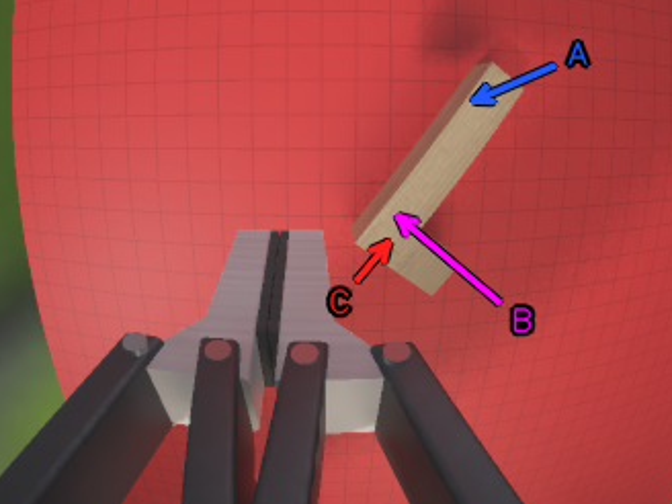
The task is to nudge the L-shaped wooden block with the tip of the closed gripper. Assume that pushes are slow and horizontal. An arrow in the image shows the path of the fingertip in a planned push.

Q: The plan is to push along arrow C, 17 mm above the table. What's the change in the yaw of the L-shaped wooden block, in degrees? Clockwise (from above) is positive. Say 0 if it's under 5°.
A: 0
